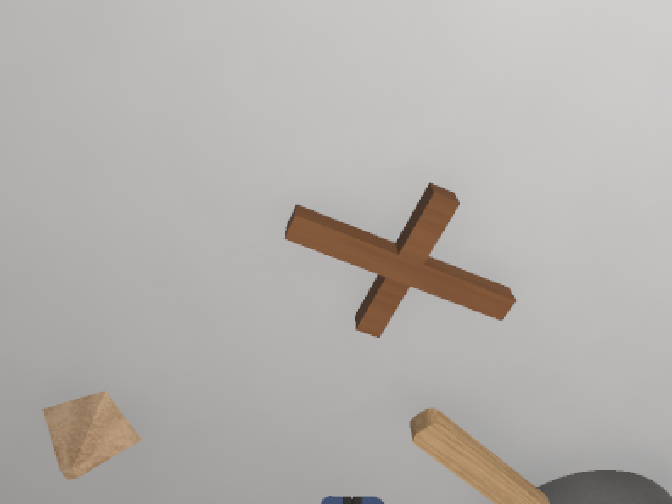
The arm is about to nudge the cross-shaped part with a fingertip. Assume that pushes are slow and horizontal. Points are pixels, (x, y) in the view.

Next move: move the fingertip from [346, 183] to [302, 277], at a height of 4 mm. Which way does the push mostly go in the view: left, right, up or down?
down

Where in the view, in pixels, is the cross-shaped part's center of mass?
[402, 264]

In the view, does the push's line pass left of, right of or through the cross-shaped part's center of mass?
Left of it

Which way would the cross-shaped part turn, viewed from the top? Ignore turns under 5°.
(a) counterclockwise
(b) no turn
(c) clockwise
a
